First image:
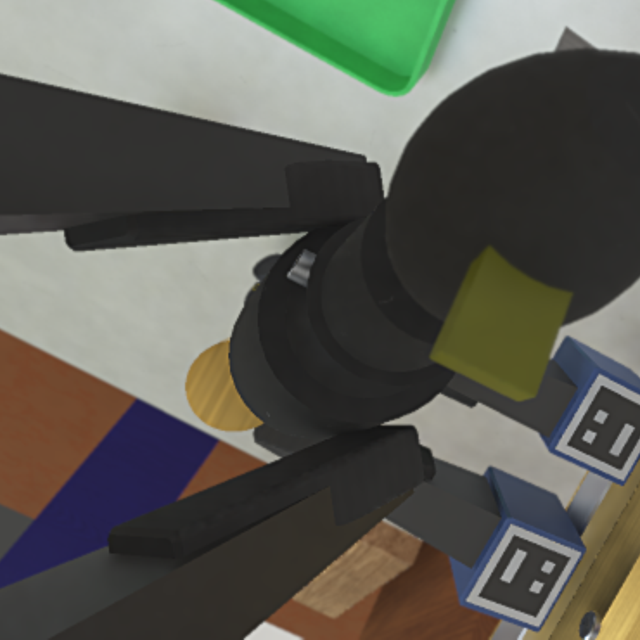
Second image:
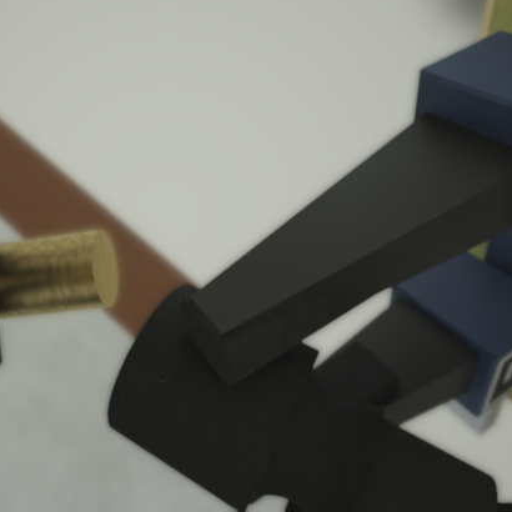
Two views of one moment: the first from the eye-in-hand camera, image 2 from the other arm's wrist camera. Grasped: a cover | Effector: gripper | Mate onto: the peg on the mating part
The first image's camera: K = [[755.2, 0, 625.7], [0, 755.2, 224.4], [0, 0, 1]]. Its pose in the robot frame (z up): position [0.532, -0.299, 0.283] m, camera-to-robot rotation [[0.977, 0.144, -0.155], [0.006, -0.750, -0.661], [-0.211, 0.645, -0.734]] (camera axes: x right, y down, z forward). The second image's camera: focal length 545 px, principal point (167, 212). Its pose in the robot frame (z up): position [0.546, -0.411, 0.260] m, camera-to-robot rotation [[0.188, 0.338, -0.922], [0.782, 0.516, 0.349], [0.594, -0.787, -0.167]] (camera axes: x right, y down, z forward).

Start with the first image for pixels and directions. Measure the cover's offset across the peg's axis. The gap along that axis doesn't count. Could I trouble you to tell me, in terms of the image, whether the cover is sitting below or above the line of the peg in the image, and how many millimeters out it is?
Above, 6 mm
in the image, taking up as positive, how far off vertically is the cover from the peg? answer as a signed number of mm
+6 mm
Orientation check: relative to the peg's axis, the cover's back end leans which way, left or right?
right
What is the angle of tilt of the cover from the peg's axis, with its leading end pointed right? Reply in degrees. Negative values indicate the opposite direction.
-25
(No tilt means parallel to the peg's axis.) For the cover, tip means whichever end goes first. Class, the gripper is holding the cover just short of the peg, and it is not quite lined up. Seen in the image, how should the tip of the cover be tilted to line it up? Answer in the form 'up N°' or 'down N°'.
up 20°
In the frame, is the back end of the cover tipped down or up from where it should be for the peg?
up
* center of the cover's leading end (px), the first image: (325, 350)
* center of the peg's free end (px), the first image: (235, 386)
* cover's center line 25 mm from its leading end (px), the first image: (385, 306)
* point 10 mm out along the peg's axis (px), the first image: (207, 407)
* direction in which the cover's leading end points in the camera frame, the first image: [-0.55, 0.31, 0.77]
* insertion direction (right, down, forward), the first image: [-0.16, -0.04, 0.99]
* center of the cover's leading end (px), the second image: (152, 354)
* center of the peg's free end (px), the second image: (106, 268)
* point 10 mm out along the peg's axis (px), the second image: (167, 260)
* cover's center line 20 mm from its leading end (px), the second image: (284, 430)
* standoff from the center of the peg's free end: 8 mm
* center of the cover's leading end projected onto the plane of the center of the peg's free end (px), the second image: (100, 359)
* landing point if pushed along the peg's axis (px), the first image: (338, 338)
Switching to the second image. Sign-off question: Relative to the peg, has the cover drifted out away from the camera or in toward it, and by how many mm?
In toward the camera, 6 mm
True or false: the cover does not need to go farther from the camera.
False
